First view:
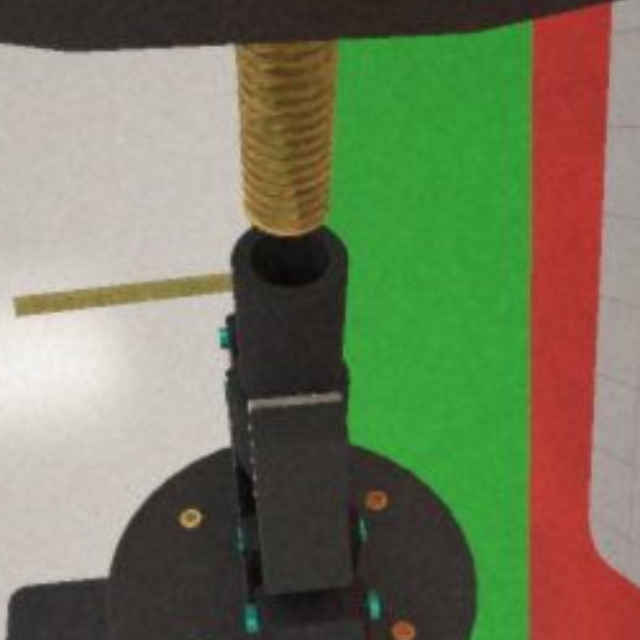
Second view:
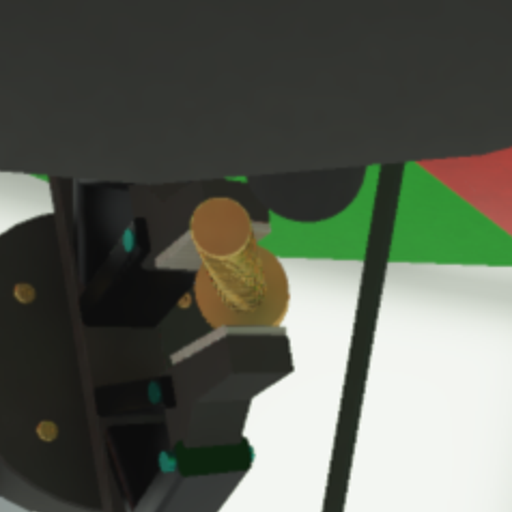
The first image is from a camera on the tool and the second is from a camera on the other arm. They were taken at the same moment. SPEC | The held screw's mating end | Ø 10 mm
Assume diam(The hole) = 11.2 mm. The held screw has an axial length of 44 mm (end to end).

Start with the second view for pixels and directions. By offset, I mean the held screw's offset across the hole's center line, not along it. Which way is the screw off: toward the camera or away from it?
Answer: Toward the camera, 1 mm.
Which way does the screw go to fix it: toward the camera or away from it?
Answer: Away from the camera, 1 mm.
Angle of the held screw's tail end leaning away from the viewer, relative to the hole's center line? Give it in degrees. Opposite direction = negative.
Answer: 1
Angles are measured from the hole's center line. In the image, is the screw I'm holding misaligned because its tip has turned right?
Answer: No
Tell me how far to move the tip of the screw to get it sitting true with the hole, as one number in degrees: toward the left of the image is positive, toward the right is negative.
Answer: -3°
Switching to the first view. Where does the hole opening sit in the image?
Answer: (290, 257)
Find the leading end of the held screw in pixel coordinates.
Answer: (286, 207)
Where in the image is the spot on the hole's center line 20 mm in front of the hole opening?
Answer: (289, 138)
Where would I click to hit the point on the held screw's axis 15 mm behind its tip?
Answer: (286, 89)
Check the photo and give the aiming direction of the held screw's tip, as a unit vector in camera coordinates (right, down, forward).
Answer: [-0.04, 0.55, 0.83]
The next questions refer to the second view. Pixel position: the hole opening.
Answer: (304, 162)
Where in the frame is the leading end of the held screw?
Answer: (220, 227)
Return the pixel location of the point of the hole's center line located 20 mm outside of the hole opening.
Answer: (301, 217)
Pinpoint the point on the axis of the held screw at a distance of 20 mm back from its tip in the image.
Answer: (233, 264)
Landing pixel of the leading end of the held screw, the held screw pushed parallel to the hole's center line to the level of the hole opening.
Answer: (208, 170)
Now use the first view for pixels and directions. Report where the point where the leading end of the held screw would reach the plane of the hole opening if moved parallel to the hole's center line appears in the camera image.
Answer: (287, 328)
